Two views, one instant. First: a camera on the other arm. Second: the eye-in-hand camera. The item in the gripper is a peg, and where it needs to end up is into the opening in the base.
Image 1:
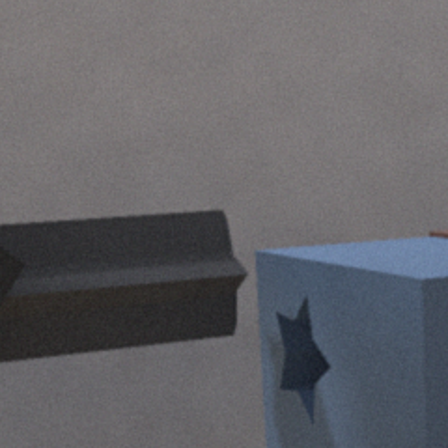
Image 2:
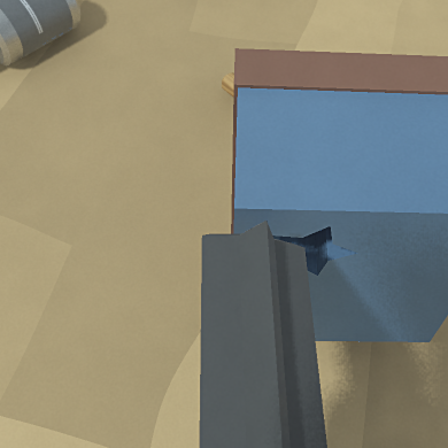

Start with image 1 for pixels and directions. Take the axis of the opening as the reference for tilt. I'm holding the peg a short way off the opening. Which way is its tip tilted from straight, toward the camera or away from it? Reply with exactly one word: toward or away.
away
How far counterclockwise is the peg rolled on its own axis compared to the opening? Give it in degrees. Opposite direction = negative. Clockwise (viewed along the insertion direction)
3
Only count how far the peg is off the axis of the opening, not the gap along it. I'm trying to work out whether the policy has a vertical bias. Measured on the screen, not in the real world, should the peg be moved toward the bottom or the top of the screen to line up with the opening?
Bottom
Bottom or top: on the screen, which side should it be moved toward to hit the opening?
bottom
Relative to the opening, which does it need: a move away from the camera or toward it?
toward
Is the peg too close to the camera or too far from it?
Too far
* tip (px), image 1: [225, 272]
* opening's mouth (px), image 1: [300, 357]
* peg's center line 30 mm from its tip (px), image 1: [49, 288]
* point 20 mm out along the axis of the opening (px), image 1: [185, 371]
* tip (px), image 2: [249, 246]
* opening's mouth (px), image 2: [308, 252]
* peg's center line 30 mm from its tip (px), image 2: [256, 403]
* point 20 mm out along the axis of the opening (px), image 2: [313, 338]
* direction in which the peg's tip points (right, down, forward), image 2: [-0.06, -0.78, 0.63]
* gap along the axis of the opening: 0.7 cm
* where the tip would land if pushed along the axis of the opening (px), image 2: [249, 217]
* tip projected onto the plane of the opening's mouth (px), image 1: [263, 269]
